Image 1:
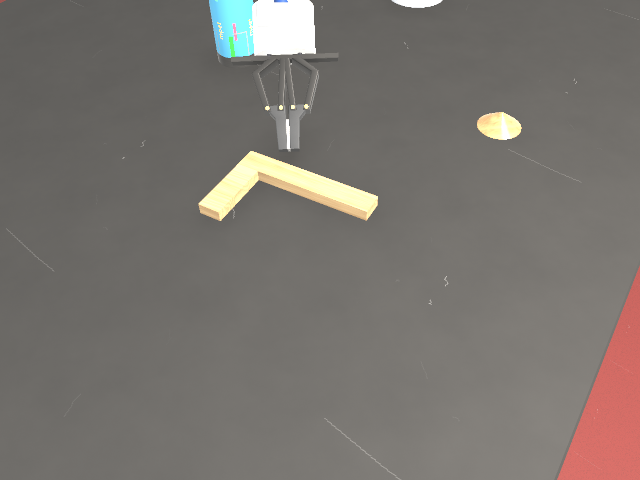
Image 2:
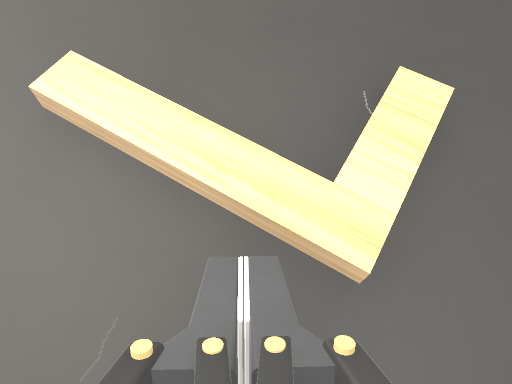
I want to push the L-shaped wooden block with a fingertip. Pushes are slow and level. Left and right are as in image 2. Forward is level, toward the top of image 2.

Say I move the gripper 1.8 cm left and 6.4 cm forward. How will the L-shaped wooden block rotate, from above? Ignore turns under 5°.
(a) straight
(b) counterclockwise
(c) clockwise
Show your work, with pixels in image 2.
The push goes from (243, 287) to (203, 134).
In image 2, it goes mostly up.
The center of mass is at (261, 150).
The push's line passes left of the center of mass.
Pushing up, left of the center of mass, turns it clockwise.
Answer: c

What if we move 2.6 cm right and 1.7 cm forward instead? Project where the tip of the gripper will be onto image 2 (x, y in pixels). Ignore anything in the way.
(316, 242)

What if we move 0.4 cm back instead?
(243, 298)

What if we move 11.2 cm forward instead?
(247, 53)
